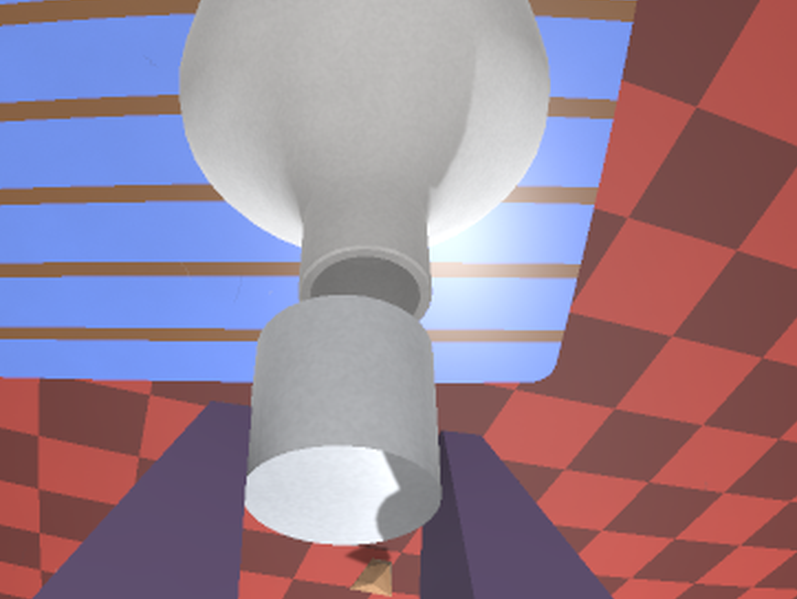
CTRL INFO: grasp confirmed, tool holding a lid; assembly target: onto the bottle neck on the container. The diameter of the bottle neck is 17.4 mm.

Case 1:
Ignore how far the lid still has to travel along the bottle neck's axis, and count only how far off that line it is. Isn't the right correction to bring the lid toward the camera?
Yes
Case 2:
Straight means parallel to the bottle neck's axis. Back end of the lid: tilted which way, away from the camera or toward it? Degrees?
Away from the camera, 2°
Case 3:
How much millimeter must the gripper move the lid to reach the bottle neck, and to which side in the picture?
2.6 mm to the right
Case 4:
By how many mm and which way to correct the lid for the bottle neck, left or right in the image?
2.6 mm right
